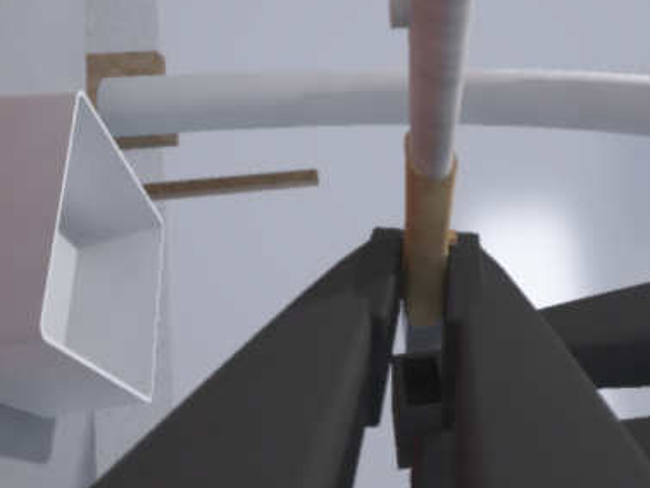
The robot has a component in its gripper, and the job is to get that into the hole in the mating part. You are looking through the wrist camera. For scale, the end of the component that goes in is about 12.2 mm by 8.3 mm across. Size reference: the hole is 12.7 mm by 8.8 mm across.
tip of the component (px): (420, 330)
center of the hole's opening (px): (422, 380)
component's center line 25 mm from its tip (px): (424, 256)
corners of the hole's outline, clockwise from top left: (401, 359), (436, 355), (445, 402), (407, 406)
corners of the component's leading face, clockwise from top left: (400, 312), (432, 309), (440, 349), (406, 353)
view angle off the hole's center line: 35°
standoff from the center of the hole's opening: 11.2 mm
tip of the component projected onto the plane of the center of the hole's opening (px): (418, 361)
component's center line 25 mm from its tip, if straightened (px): (423, 253)

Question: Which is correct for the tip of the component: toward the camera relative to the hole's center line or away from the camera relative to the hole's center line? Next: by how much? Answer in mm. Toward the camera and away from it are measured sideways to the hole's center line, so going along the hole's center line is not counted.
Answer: away, 5.3 mm

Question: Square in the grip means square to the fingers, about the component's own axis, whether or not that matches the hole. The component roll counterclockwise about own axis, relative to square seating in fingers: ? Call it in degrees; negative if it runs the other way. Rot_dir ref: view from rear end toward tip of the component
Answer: +11

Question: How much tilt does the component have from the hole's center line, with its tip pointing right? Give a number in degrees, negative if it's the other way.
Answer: 0

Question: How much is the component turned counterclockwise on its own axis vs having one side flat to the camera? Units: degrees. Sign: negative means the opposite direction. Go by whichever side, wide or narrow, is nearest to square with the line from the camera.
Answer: +10

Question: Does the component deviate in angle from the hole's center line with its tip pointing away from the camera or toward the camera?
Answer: away

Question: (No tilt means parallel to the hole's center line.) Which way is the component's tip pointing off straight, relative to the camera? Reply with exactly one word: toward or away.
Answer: away
